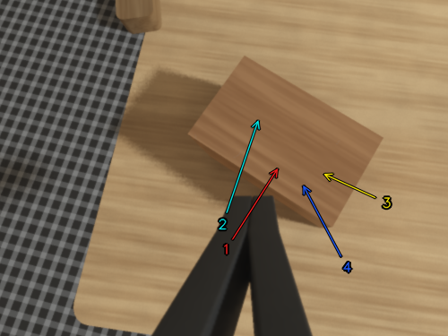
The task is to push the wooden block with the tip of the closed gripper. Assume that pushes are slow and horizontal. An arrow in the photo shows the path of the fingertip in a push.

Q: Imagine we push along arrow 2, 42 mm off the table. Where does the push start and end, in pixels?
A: From [226, 212] to [258, 121]

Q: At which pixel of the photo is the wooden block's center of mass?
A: [285, 148]

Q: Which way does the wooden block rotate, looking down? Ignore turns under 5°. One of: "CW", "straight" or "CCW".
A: CW
